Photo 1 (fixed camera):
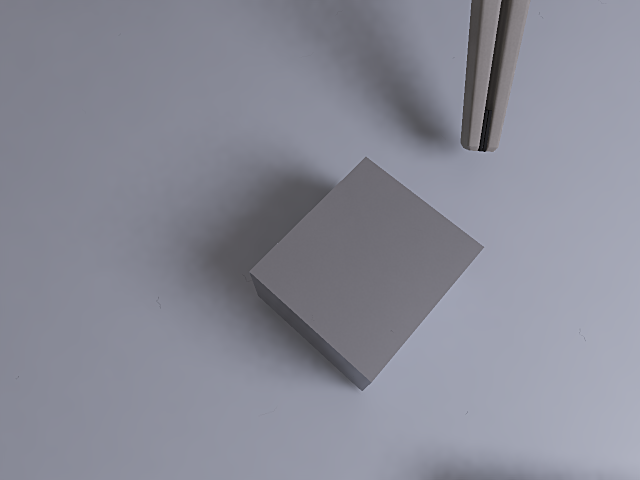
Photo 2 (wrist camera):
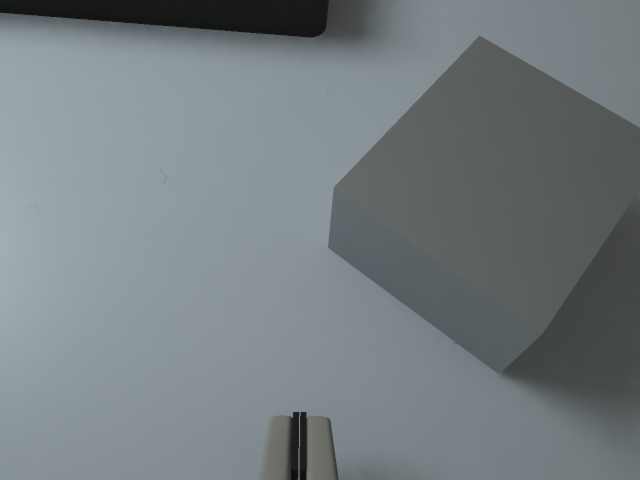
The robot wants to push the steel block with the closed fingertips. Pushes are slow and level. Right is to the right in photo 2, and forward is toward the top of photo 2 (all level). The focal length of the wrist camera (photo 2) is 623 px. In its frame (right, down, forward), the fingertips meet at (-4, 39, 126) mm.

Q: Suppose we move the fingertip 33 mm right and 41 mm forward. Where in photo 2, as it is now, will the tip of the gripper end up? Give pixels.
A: (441, 256)

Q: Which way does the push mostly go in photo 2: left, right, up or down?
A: up

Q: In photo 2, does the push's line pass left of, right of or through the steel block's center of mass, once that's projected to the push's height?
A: Through it

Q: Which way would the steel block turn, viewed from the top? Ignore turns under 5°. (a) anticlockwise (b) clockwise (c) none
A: c

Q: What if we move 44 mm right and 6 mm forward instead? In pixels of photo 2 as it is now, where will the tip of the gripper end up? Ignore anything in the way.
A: (511, 408)

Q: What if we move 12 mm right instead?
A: (359, 435)

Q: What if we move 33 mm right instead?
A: (460, 436)
